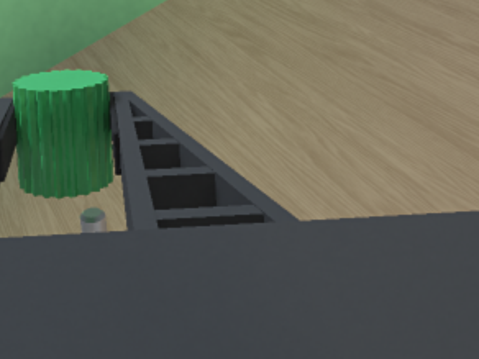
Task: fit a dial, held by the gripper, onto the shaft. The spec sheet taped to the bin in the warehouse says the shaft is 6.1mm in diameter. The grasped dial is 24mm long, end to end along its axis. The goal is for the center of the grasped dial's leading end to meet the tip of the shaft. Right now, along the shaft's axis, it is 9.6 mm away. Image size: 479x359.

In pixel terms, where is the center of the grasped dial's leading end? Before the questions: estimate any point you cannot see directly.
x=66, y=180

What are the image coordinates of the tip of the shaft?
x=92, y=212

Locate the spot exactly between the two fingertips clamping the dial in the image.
x=64, y=112

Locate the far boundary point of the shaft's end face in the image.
x=91, y=207

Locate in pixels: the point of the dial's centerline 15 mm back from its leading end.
x=62, y=117

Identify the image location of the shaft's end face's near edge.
x=92, y=217

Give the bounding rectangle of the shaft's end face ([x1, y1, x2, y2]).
[83, 207, 101, 217]

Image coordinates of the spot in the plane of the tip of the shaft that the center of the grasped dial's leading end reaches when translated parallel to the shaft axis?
x=70, y=216

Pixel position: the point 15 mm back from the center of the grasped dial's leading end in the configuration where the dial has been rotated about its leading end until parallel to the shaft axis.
x=58, y=121

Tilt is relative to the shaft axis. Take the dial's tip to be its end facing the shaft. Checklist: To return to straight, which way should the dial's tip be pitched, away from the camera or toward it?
The tip should be pitched 9.4° away from the camera.

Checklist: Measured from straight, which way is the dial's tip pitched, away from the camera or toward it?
The tip is pitched 9.4° toward the camera.

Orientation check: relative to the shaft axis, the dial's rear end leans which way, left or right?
Right

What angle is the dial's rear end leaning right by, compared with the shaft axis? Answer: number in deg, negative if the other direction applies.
3.7

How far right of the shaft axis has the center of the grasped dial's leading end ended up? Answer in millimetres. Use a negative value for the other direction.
-5.1

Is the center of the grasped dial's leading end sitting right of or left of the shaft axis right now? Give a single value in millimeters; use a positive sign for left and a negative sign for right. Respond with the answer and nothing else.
5.1
